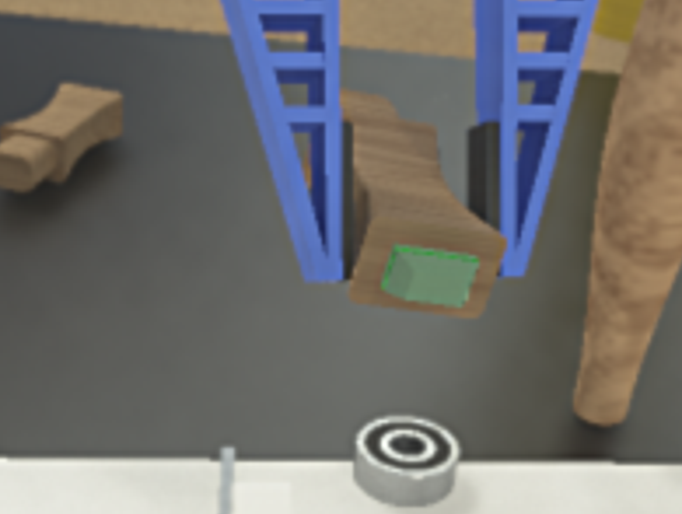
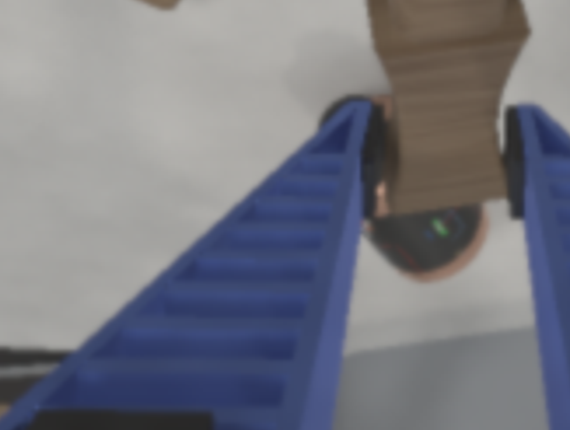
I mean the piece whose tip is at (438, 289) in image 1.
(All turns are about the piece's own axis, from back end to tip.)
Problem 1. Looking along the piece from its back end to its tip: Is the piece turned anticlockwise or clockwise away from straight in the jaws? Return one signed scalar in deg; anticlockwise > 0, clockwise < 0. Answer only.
10
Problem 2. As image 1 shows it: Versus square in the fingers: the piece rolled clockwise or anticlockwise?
Clockwise
